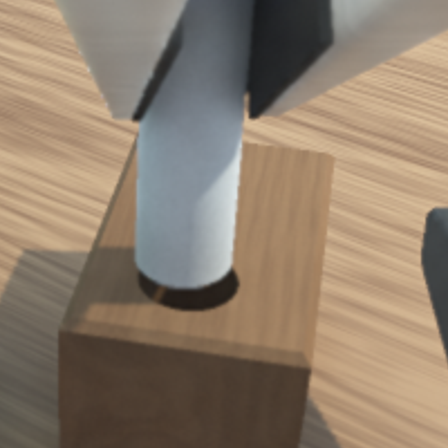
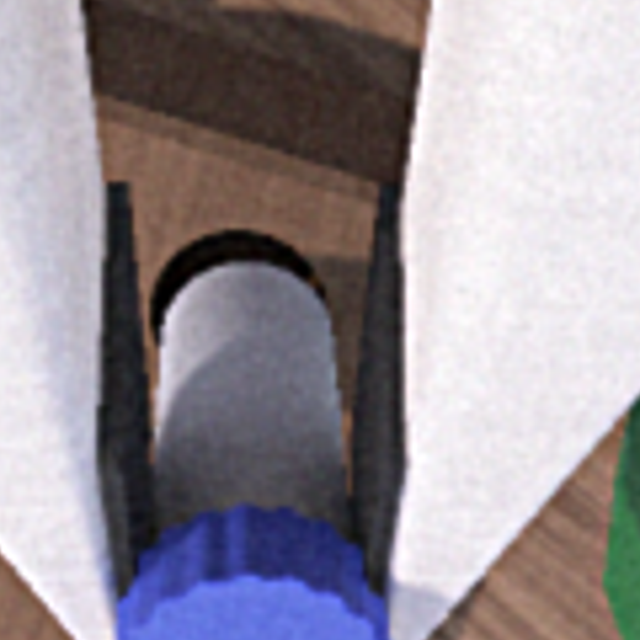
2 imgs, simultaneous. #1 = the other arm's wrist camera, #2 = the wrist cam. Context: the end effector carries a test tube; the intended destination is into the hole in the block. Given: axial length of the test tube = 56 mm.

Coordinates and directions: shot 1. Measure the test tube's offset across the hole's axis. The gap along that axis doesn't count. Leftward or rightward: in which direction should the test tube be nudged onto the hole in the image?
Rightward
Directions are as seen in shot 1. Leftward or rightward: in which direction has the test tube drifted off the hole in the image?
Leftward
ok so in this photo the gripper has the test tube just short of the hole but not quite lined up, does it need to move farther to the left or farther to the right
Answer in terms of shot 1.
farther to the right
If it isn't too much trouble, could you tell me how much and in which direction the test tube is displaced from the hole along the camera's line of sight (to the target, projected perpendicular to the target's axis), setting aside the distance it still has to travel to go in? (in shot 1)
1.1 mm away from the camera
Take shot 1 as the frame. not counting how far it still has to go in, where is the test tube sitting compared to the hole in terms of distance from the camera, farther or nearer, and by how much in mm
farther, 1.1 mm
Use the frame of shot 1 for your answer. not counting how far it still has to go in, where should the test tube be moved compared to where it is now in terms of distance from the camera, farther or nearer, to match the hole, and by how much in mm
nearer, 1.1 mm
